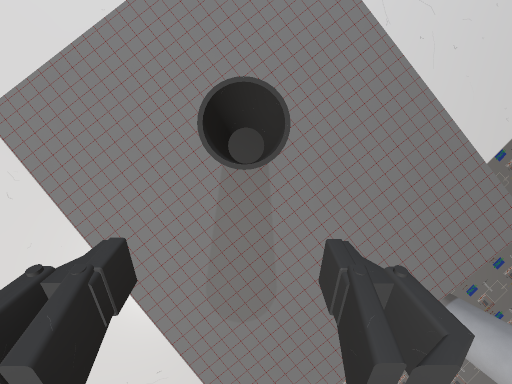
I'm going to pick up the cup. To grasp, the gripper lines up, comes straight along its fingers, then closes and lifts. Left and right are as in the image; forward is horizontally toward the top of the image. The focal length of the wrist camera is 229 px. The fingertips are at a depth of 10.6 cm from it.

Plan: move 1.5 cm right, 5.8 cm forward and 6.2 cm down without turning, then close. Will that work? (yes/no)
yes

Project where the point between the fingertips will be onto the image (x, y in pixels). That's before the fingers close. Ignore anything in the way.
(256, 155)

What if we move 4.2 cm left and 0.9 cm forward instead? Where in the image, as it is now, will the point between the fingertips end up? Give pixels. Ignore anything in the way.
(135, 241)

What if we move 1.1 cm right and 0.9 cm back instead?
(251, 280)
